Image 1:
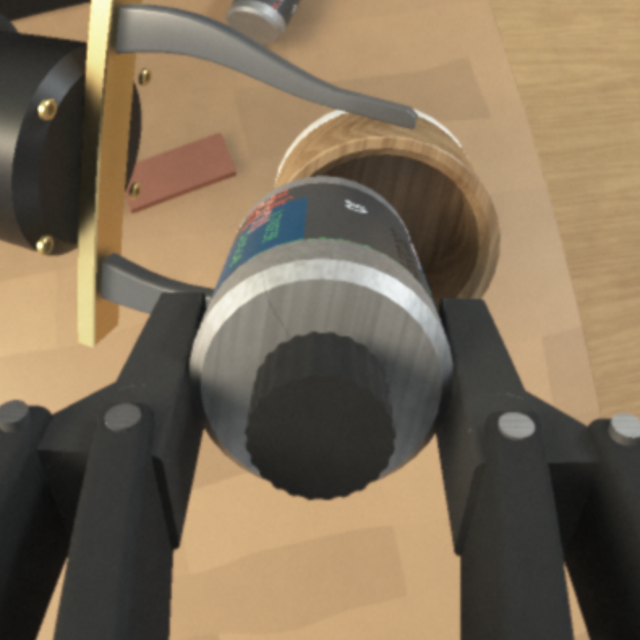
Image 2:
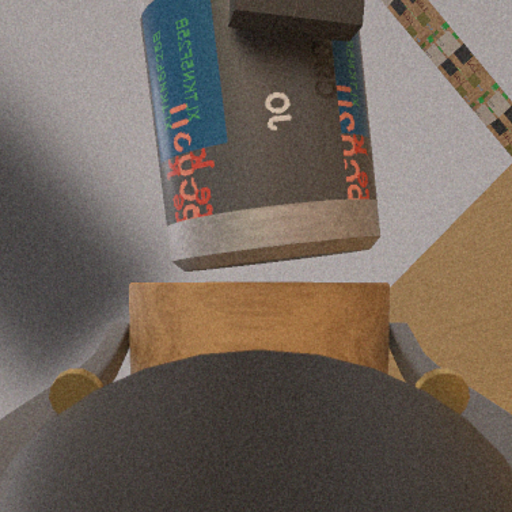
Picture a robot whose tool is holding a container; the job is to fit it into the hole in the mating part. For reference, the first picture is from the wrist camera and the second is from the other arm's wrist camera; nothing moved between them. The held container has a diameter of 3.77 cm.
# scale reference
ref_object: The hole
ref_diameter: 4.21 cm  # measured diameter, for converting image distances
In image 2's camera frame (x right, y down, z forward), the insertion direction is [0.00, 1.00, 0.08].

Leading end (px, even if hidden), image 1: (322, 262)
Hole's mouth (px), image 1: (383, 251)
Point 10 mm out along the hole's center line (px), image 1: (386, 272)
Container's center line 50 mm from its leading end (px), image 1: (321, 378)
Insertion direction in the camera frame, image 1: [0.01, -0.57, 0.82]
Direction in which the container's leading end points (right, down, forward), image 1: [0.00, -0.47, 0.88]
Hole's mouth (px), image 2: (259, 282)
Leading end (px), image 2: (276, 260)
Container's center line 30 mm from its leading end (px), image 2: (257, 91)
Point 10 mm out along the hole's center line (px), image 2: (259, 231)
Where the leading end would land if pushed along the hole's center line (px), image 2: (276, 282)
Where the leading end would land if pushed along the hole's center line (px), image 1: (322, 254)
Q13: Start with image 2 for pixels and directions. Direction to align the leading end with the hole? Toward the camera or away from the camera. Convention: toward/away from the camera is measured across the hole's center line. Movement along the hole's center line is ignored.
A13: Away
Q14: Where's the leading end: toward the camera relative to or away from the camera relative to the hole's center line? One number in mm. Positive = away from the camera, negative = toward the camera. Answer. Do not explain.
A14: -12.6
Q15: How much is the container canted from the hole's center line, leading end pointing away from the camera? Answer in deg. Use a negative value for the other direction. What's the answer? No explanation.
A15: 1
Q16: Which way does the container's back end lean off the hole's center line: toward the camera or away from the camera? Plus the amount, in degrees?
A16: Toward, 1°
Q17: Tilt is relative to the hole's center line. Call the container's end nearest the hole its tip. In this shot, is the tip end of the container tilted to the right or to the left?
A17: It's tilted to the right.
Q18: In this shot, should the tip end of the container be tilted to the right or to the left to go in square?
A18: It should be tilted to the left.
